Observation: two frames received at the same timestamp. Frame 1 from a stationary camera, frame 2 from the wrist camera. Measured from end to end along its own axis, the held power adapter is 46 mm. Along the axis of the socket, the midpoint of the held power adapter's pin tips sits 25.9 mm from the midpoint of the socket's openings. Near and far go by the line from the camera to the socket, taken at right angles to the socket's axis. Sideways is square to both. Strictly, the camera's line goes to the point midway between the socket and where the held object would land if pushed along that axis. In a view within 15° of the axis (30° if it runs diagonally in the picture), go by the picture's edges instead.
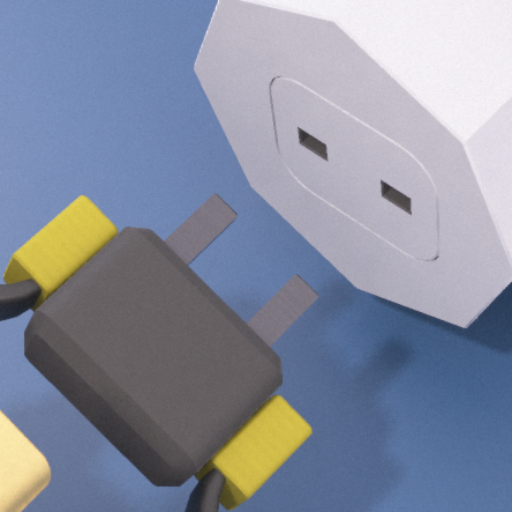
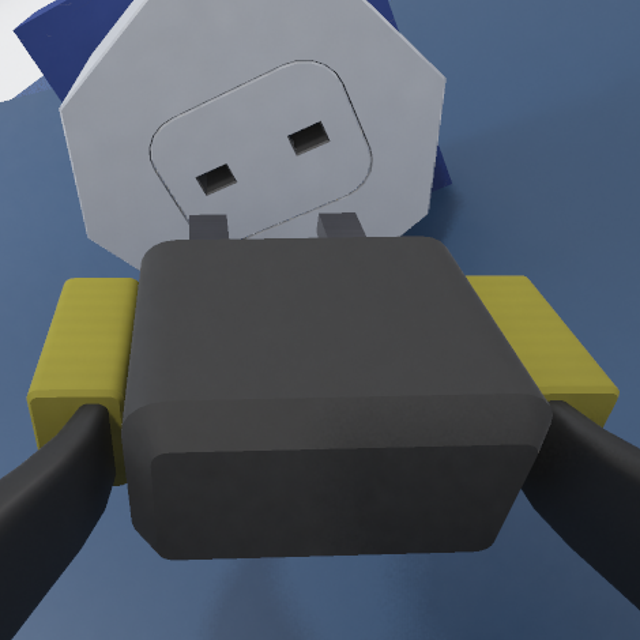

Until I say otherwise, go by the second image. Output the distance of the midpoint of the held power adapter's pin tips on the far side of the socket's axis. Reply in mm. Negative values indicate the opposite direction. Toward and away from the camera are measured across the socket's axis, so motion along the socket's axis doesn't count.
-2.0
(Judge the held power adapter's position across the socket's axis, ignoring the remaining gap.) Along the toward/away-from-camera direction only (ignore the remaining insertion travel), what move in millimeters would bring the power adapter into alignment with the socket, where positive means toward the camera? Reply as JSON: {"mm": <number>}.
{"mm": -2.0}
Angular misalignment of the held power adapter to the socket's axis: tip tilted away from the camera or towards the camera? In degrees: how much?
towards, 2°
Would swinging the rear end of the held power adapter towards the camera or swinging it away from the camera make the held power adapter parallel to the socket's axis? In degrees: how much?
towards, 2°
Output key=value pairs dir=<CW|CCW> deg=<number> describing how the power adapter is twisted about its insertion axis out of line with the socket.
dir=CW deg=27
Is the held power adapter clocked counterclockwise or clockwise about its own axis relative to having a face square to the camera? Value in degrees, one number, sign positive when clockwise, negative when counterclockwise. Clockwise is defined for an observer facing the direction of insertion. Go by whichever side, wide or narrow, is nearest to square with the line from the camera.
14
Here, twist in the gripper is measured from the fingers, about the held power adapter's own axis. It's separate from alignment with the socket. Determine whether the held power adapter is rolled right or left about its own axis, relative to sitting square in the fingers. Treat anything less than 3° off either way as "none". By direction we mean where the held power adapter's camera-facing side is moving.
none
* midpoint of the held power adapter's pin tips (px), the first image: (265, 246)
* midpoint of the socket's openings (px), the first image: (353, 170)
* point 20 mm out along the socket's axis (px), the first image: (287, 233)
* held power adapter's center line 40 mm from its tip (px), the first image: (121, 388)
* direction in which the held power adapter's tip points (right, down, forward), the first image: [0.64, -0.64, 0.42]
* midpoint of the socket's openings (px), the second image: (261, 159)
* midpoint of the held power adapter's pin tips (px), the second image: (271, 221)
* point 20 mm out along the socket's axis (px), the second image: (272, 211)
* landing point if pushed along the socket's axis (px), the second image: (257, 152)
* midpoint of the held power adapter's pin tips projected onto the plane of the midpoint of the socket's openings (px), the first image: (353, 163)
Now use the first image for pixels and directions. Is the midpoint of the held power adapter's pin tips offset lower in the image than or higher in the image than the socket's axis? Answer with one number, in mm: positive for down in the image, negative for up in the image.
-1.1
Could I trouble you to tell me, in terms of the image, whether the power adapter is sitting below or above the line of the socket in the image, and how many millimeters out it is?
Above, 1.1 mm
